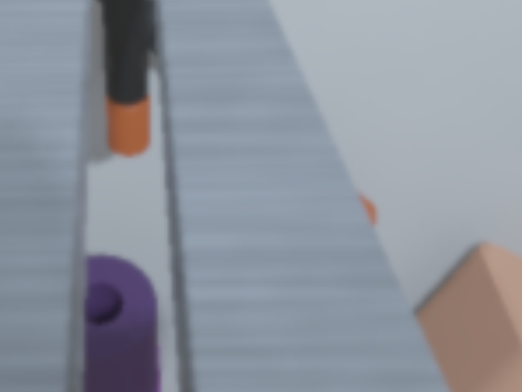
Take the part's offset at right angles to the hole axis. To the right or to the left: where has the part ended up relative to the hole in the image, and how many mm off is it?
To the right, 6 mm
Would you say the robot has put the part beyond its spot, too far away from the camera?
Yes
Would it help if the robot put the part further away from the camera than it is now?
No
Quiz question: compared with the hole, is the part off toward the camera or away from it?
Away from it
